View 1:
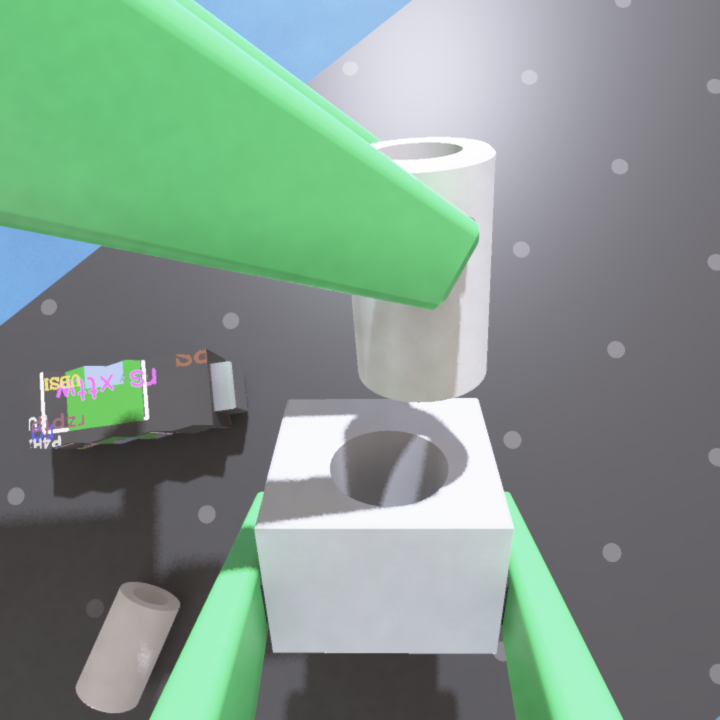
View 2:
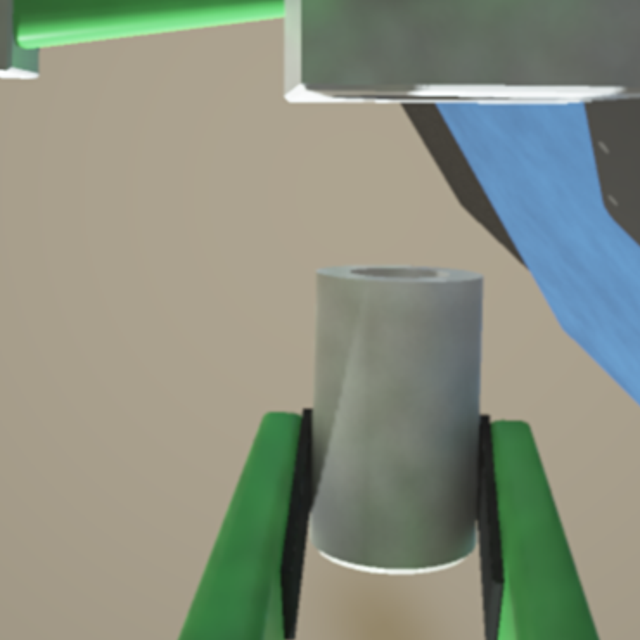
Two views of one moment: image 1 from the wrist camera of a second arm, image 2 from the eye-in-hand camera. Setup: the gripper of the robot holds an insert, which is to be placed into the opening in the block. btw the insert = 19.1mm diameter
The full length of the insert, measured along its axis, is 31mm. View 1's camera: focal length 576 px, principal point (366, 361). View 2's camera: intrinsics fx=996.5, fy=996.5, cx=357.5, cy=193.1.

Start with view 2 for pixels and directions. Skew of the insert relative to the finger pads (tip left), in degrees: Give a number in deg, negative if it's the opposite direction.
0.0
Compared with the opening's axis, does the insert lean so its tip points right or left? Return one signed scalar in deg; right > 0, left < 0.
1.0
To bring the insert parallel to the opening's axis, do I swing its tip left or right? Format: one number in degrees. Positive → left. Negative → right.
1.0
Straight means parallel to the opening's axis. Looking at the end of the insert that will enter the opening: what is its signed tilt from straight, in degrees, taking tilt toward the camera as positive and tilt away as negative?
-3.0°
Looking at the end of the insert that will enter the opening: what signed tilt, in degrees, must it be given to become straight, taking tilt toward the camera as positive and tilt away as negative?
3.0°
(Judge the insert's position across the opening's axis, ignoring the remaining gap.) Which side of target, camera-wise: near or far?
Far.
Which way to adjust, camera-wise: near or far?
Near.
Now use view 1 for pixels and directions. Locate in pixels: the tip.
(421, 366)
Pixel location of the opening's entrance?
(388, 465)
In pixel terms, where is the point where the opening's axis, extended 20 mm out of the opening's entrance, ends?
(388, 361)
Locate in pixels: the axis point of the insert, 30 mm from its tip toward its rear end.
(416, 159)
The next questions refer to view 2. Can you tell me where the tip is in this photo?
(399, 272)
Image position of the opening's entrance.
(420, 98)
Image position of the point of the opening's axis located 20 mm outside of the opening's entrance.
(418, 281)
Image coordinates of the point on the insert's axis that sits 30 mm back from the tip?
(392, 533)
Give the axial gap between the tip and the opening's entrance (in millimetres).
20 mm
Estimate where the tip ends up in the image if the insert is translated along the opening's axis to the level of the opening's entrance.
(401, 99)
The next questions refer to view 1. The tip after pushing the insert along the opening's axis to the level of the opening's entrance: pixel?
(418, 470)
